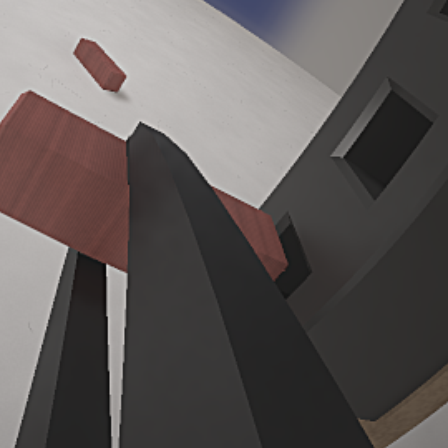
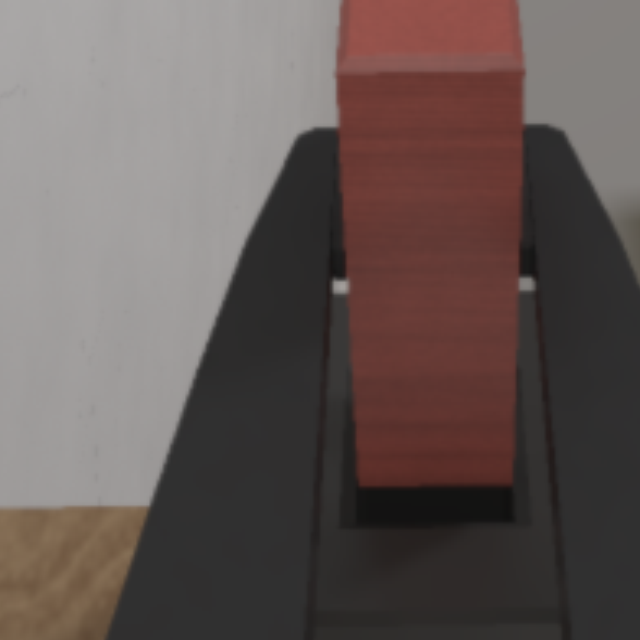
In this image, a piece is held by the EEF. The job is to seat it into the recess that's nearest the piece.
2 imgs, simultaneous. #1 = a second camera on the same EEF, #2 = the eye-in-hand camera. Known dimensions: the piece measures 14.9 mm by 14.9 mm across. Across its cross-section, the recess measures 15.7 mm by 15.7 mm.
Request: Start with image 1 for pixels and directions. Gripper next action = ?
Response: It's lined up and straight, so guide it straight in.
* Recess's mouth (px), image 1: (268, 273)
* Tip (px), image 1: (258, 267)
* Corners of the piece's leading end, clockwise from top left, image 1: (272, 224), (287, 266), (243, 312), (234, 268)
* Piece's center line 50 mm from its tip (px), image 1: (16, 149)
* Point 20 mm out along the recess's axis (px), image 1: (182, 234)
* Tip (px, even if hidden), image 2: (434, 423)
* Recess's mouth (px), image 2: (434, 441)
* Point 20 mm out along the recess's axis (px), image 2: (432, 307)
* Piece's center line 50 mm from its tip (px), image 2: (429, 38)
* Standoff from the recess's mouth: 2.5 mm
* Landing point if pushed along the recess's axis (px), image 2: (435, 439)
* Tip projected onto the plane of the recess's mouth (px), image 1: (268, 272)
